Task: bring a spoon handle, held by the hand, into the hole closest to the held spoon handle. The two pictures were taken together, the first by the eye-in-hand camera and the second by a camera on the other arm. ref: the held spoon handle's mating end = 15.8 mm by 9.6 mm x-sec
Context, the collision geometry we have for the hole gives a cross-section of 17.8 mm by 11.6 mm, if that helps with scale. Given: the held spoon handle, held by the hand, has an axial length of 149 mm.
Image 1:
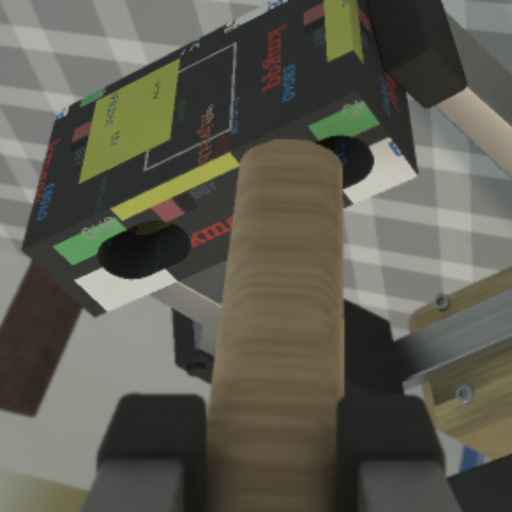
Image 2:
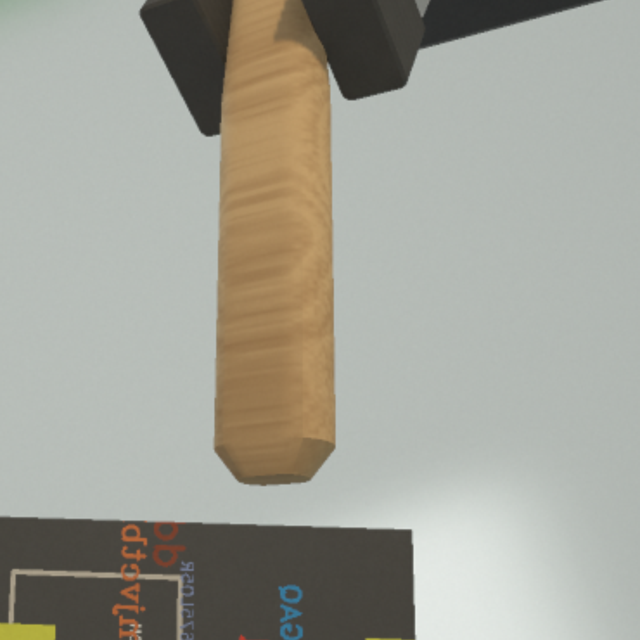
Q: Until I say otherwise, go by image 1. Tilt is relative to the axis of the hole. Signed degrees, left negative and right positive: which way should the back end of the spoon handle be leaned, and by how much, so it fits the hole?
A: +2.3°
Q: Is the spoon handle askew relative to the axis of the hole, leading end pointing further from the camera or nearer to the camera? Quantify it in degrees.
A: further, 5.8°
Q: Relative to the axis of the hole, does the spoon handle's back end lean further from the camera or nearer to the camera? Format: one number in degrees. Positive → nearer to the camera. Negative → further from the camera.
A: 5.8
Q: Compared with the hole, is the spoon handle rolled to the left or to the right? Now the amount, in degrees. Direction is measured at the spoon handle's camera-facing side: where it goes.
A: right, 32.1°
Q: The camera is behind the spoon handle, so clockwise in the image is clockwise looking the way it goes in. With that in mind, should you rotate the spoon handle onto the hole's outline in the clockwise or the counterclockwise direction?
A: Rotate it in the counterclockwise direction.
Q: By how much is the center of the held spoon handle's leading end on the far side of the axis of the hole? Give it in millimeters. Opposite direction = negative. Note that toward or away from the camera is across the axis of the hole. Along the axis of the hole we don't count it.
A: -9.2
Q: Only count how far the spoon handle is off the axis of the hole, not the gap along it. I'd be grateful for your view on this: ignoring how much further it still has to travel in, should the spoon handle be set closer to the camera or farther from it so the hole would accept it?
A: farther
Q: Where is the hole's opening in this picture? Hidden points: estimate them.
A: (322, 169)
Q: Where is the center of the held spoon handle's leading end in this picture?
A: (291, 154)
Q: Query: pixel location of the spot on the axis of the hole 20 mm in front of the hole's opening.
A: (327, 258)
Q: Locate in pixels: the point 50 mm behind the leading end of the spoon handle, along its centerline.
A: (276, 403)
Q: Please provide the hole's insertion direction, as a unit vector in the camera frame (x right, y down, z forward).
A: [0.00, -0.60, 0.80]
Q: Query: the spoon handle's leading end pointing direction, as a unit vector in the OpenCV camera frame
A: [0.04, -0.51, 0.86]
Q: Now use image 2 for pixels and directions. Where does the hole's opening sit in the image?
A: (279, 529)
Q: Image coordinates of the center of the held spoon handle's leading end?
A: (273, 480)
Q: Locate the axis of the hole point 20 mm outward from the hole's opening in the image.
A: (278, 358)
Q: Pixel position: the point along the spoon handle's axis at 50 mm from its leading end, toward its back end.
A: (274, 126)
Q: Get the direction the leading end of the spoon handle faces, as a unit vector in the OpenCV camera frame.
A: [-0.06, 0.95, -0.32]
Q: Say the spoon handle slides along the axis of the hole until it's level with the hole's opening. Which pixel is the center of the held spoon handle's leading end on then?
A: (273, 534)
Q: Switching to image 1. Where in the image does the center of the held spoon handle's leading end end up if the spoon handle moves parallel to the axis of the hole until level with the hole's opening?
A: (291, 127)
